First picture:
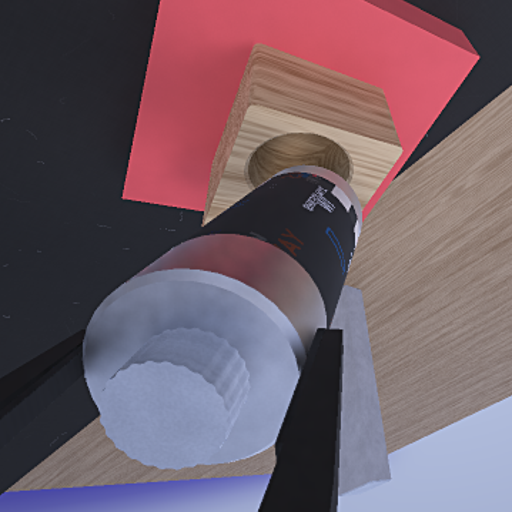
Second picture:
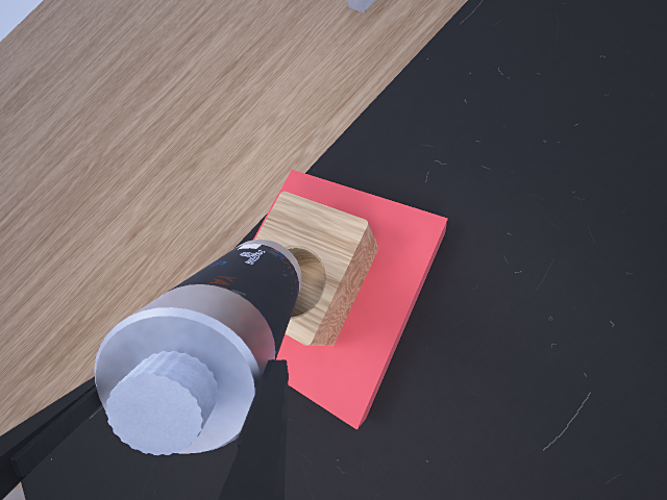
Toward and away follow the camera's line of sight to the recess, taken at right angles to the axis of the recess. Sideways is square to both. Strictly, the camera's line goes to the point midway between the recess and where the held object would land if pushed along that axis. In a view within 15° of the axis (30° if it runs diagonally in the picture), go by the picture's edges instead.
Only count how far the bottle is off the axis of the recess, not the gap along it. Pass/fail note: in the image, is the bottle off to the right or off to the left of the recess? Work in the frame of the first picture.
Off to the right

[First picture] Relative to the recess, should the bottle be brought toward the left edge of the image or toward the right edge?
It should be brought toward the left edge.

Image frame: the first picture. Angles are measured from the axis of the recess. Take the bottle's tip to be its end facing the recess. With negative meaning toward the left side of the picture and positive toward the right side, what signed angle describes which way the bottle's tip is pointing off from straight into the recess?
+15°

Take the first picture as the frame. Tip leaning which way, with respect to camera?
Away from the camera.

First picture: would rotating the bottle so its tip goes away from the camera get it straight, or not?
no

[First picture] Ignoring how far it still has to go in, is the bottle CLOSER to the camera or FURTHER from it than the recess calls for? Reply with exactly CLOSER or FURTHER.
CLOSER

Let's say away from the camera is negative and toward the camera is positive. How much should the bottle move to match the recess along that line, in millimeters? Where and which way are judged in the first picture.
-5 mm
